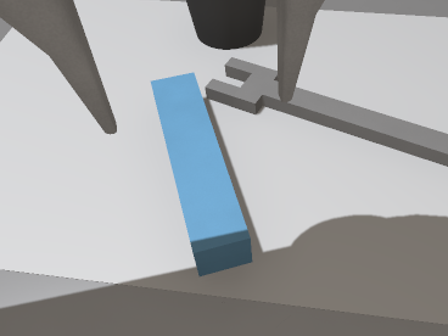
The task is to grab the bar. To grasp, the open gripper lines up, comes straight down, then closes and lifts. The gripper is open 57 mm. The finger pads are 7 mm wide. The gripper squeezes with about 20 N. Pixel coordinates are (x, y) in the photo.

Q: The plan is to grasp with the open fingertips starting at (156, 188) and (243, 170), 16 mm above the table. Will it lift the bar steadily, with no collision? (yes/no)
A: yes
